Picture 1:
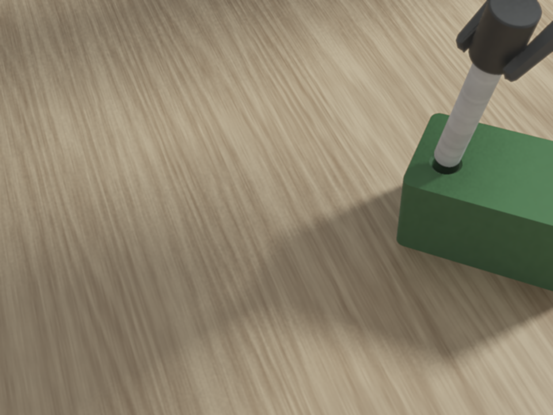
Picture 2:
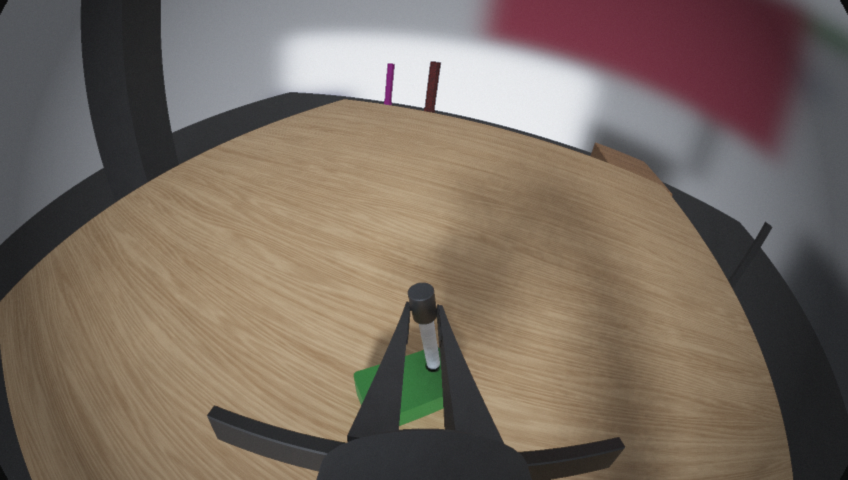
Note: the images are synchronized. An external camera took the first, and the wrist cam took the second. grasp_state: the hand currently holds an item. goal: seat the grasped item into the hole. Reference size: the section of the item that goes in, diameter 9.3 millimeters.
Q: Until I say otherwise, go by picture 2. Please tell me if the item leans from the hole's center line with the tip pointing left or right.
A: Right
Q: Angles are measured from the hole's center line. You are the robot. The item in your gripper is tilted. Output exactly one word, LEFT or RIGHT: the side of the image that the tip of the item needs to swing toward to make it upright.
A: LEFT
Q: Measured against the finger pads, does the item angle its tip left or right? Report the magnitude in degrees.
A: Right, 13°
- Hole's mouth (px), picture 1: (445, 162)
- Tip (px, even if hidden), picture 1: (446, 156)
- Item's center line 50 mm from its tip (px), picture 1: (489, 63)
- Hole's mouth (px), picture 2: (432, 365)
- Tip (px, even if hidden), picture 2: (433, 363)
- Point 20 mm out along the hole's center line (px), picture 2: (437, 351)
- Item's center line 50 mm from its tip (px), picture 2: (425, 319)
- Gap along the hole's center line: 3.0 mm
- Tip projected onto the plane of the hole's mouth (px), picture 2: (432, 365)
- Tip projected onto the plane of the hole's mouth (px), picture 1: (445, 162)
